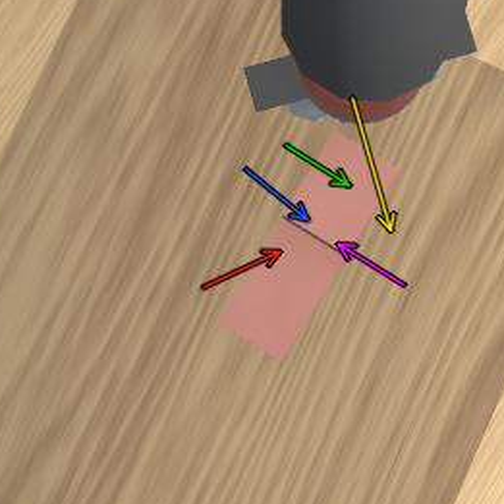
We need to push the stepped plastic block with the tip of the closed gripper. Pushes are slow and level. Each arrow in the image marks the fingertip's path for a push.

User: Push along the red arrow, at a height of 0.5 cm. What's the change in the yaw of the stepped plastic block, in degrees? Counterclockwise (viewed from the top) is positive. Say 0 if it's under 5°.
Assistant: 22
